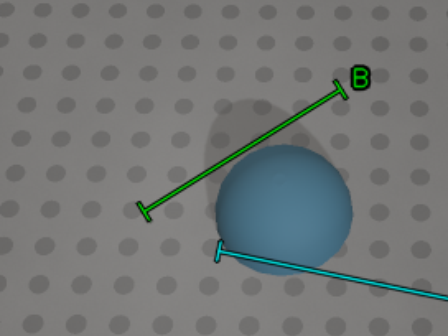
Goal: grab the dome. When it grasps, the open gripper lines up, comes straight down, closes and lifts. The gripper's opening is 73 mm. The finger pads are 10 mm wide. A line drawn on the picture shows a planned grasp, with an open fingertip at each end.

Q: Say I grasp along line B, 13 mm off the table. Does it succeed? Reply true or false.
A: false
